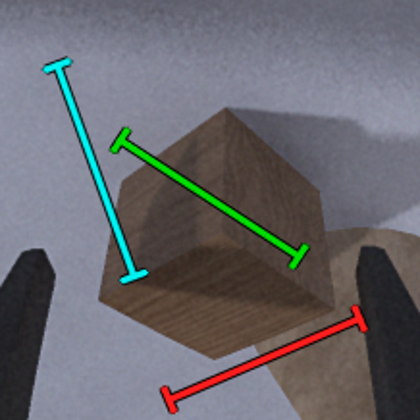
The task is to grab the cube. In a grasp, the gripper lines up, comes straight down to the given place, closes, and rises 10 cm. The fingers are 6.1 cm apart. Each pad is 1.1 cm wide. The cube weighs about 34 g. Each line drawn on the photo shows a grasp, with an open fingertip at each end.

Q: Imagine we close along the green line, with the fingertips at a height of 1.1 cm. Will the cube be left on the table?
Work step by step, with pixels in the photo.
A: Open fingertips: (120, 140) and (298, 256)
Way in: clear.
The fingers overlap it by 2.7 cm from their tips.
Width at the pads: 3.8 cm
Once gripped, the pads press on it head-on.
Weight: about 34 g
Center of mass: (218, 241), 0.3 cm horizontally from the middle of where it's gripped
The pads can hold that.
Answer: No
